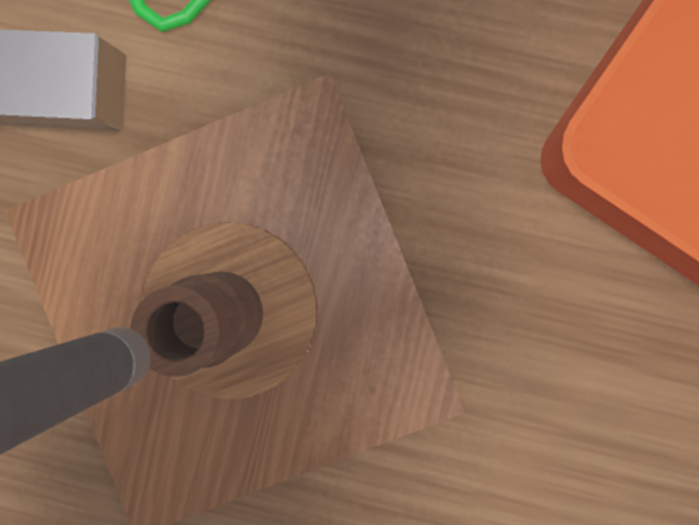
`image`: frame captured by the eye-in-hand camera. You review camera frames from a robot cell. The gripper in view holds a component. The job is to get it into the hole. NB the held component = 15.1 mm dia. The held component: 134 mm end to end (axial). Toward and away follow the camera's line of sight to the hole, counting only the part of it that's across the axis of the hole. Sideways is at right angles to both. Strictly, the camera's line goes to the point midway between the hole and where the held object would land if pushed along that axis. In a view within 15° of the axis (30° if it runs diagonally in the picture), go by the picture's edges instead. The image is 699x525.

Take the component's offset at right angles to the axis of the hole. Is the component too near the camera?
No
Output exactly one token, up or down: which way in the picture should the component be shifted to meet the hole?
up
